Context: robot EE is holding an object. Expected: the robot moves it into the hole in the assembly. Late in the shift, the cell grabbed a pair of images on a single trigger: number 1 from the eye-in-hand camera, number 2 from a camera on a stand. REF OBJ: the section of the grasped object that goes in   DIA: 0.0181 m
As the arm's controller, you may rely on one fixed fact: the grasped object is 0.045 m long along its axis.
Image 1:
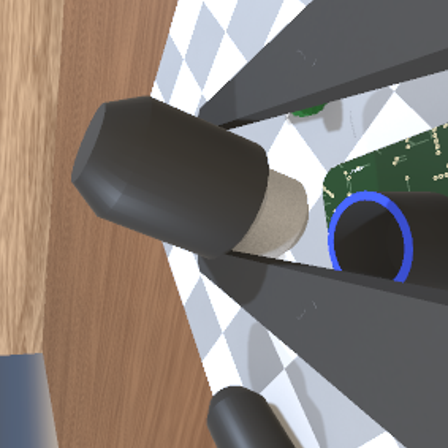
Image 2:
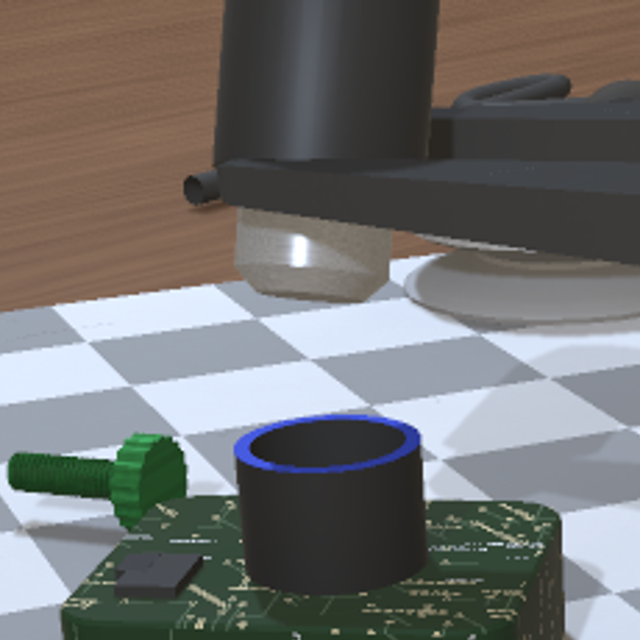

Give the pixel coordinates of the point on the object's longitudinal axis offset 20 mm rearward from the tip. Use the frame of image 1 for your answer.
[201, 189]
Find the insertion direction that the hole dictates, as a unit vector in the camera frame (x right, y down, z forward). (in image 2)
[0.03, 0.92, 0.39]
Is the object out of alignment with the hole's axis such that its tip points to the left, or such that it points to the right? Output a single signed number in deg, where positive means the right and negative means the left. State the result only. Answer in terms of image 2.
-9
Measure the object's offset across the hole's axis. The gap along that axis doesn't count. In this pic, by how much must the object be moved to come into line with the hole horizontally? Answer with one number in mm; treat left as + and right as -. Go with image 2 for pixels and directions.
-0.8 mm
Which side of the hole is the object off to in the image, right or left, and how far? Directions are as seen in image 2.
Left, 0.8 mm
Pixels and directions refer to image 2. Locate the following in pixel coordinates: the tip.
[309, 297]
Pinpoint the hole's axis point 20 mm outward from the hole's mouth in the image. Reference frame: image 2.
[314, 276]
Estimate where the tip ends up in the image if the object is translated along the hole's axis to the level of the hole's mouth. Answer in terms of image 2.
[320, 430]
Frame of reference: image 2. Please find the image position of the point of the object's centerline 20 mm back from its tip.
[323, 124]
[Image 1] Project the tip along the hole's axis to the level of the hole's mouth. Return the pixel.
[354, 223]
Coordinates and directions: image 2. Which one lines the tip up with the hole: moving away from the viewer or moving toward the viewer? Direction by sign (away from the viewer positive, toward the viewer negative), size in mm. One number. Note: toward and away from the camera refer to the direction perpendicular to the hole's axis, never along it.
-5.1
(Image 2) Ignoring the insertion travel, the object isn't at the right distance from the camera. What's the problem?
It's too far from the camera.
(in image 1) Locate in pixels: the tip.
[286, 224]
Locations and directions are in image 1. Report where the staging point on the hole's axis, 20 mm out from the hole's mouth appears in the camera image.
[279, 246]
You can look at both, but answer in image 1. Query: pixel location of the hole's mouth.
[365, 244]
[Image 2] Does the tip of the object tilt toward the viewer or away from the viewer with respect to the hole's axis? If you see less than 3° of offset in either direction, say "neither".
Toward
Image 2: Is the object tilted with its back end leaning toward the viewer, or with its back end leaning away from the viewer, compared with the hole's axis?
Away
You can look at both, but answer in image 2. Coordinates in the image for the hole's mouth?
[327, 442]
